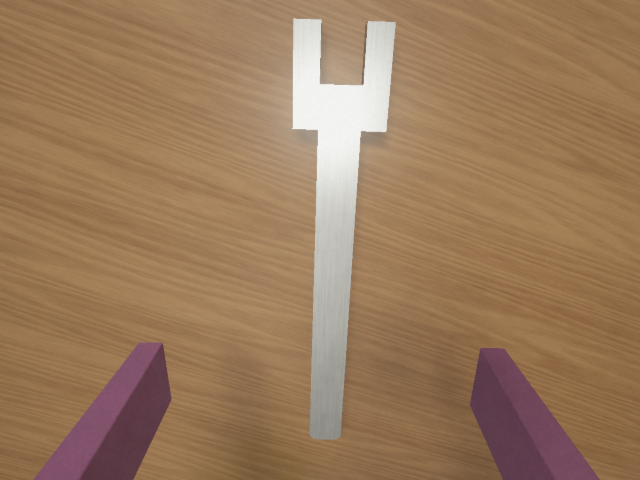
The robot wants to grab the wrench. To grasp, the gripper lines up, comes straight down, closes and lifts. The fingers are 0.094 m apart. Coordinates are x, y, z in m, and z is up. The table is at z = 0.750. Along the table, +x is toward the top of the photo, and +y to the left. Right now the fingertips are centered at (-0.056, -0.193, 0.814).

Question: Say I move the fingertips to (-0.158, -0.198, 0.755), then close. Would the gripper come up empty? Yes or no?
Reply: Yes

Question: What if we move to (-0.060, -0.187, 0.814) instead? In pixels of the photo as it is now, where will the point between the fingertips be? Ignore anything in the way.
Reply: (302, 384)

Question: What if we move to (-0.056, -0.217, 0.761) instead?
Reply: (376, 291)

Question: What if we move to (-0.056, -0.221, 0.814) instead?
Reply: (411, 375)
